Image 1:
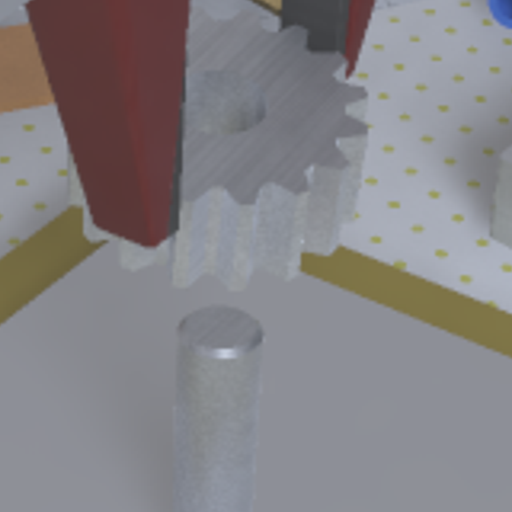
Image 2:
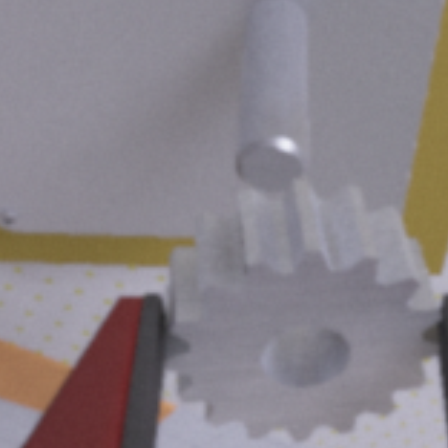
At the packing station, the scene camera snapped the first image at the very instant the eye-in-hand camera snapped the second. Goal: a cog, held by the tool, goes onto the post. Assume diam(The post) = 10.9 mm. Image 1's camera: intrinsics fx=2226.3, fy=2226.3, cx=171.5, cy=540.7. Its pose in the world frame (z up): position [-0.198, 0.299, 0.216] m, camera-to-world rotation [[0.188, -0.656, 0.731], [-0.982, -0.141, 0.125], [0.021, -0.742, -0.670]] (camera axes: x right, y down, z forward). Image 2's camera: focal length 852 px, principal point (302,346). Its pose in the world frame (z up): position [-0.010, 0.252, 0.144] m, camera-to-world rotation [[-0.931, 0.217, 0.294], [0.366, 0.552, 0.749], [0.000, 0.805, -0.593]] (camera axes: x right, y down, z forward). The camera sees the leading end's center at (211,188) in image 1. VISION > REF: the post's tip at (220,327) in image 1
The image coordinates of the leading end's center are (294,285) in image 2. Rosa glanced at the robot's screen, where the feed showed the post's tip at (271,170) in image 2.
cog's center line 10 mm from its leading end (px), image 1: (217,123)
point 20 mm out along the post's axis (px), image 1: (226,193)
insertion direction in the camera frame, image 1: [-0.02, 0.74, 0.67]
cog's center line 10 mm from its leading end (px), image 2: (303,339)
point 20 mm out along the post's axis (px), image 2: (268,270)
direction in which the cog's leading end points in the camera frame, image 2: [-0.12, -0.73, 0.68]
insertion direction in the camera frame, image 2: [0.00, -0.81, 0.59]
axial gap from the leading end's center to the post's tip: 22.5 mm
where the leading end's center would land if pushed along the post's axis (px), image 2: (295,170)
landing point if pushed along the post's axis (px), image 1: (205,341)
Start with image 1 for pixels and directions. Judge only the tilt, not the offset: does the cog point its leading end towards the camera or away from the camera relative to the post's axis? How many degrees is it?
9 degrees away
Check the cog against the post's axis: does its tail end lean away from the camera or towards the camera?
towards
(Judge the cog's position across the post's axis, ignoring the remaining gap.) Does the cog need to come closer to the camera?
No.
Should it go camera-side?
No.
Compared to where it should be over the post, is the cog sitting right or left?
left
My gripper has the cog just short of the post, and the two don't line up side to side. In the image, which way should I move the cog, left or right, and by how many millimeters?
Right, 1.8 mm
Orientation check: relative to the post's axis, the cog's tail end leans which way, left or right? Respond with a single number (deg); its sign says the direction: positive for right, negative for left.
+2
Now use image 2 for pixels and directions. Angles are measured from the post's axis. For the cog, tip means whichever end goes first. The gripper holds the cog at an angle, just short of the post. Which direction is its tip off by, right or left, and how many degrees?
Left, 6 degrees
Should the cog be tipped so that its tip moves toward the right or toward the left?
Its tip should move toward the right.
